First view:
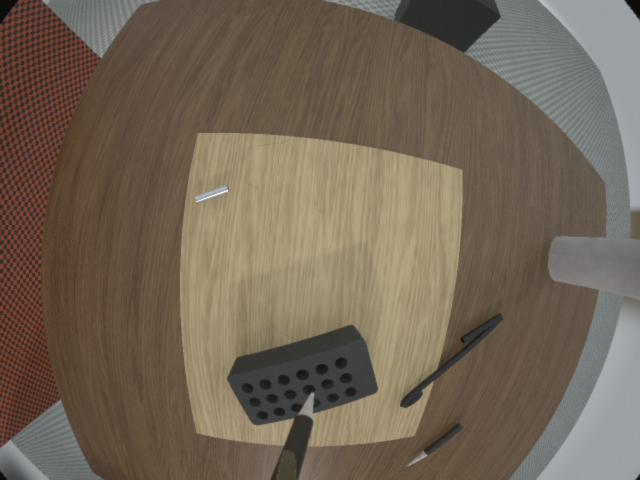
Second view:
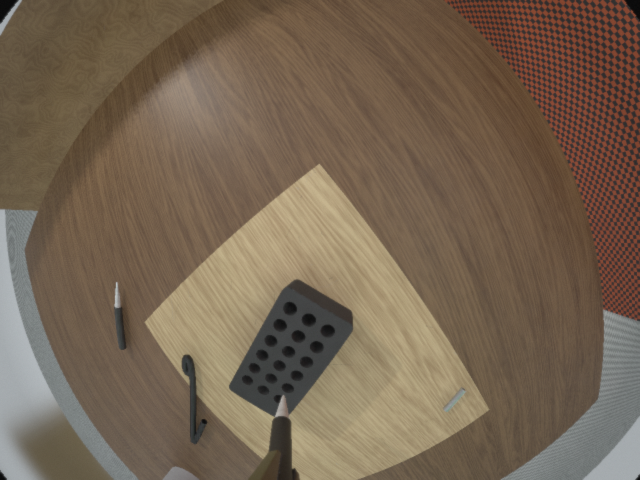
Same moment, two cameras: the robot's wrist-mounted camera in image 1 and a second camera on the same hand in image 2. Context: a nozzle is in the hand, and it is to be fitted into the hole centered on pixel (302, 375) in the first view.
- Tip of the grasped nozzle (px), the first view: [312, 393]
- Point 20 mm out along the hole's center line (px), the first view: [304, 392]
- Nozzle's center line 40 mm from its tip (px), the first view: [298, 436]
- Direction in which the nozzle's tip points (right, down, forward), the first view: [0.12, 0.02, 0.99]
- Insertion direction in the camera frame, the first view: [-0.11, -0.04, 0.99]
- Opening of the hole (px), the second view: [296, 375]
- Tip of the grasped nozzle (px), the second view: [283, 396]
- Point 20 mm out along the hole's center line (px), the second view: [290, 392]
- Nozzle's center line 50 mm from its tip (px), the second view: [280, 451]
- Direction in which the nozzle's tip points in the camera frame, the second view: [-0.11, 0.07, 0.99]
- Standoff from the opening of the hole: 20.9 mm
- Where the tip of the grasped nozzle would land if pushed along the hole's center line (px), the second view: [291, 378]
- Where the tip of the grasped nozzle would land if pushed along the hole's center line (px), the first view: [309, 375]

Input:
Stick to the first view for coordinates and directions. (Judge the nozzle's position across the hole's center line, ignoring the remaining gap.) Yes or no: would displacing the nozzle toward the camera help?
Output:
Yes

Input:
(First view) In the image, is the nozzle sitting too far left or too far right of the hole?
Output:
Right

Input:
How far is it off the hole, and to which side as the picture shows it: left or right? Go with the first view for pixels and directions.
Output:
4.8 mm to the right

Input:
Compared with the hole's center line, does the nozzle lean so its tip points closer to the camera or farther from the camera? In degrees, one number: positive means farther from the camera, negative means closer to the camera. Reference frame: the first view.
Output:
5

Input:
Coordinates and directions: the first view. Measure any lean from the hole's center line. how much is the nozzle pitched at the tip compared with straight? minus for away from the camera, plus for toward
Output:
-5°

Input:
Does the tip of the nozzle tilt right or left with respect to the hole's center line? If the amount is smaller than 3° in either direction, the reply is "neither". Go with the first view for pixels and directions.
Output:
Right

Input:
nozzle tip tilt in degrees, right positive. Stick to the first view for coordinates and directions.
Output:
13

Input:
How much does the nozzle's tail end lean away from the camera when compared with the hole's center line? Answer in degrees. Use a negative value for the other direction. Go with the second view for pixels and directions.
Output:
-10

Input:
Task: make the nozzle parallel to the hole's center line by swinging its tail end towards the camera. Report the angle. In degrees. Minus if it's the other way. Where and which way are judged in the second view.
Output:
-10
